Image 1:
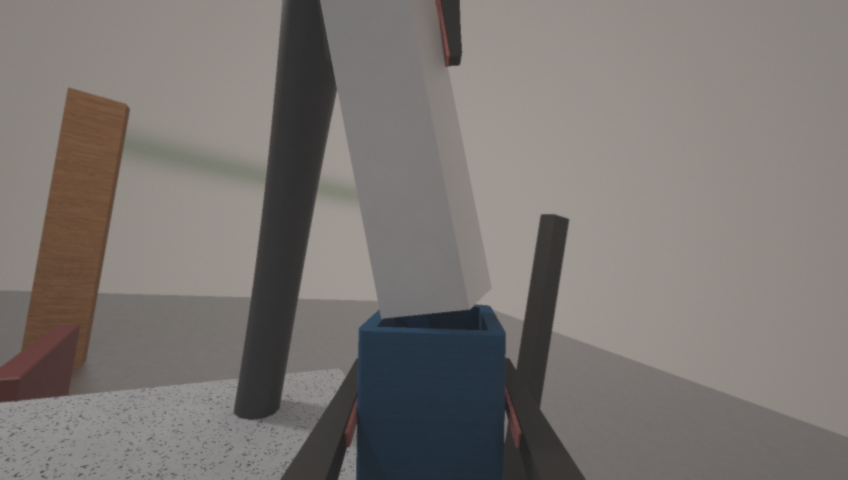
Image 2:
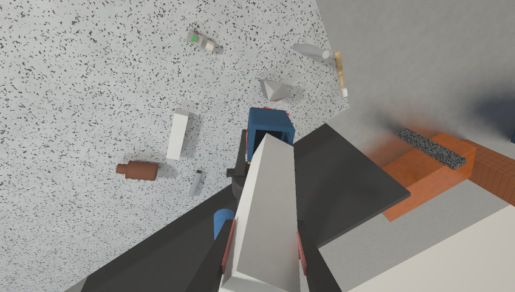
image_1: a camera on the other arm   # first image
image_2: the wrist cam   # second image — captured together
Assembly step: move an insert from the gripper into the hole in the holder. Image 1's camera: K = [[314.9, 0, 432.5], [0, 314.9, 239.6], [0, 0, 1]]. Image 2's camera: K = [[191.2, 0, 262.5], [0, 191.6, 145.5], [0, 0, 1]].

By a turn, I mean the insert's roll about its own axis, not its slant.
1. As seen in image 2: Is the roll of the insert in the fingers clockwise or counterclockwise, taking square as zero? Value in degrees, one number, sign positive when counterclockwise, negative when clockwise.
-27
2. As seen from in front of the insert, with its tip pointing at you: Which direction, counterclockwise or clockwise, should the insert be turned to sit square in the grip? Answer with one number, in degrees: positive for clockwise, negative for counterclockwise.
27
